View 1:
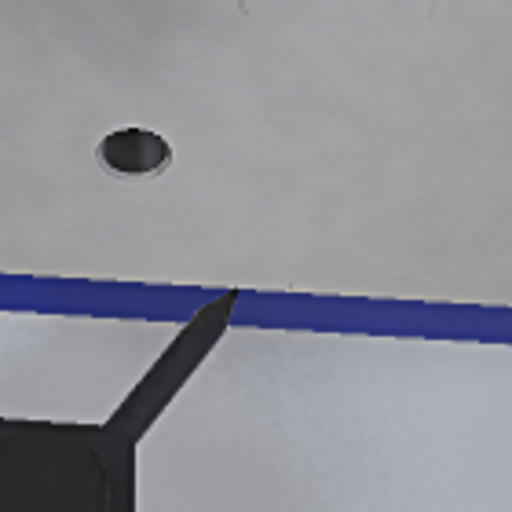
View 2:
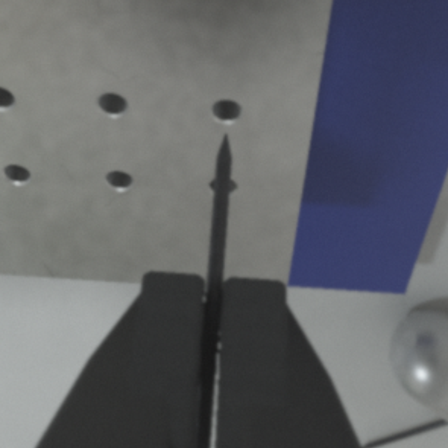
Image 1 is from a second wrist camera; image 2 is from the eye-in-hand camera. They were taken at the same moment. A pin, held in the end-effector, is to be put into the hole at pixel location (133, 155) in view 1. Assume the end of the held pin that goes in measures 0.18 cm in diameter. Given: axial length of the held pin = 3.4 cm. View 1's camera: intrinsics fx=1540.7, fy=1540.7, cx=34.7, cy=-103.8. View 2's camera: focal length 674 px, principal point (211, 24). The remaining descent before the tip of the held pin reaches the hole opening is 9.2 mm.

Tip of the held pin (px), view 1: (236, 289)
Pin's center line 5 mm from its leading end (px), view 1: (188, 350)
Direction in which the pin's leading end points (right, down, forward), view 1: [0.59, -0.45, 0.67]
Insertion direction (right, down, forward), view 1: [0.06, -0.60, 0.80]
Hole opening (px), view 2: (226, 112)
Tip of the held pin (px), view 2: (226, 133)
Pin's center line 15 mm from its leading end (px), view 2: (215, 274)
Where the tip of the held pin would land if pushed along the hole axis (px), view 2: (229, 79)
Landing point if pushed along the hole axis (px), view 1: (229, 163)
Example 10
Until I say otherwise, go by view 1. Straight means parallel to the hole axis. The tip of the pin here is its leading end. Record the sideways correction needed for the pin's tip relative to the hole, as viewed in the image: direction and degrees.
Left, 33°
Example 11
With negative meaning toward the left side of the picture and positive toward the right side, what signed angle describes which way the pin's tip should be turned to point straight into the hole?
-33°
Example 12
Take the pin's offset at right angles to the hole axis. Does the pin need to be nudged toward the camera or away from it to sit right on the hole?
Toward it
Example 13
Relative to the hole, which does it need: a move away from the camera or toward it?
toward
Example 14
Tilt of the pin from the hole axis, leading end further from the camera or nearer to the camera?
Further
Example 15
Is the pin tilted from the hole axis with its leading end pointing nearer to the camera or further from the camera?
Further
